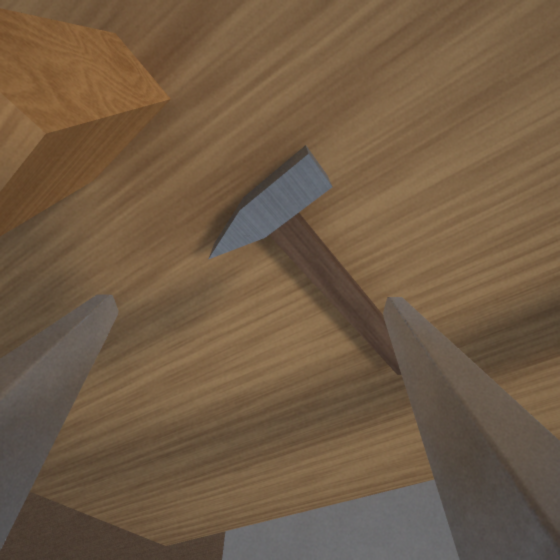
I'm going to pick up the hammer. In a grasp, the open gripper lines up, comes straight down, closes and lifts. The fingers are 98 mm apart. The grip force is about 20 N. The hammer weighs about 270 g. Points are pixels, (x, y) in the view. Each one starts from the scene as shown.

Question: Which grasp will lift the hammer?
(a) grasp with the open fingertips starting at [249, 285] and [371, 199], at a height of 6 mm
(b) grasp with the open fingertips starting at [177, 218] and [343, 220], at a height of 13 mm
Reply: (a)
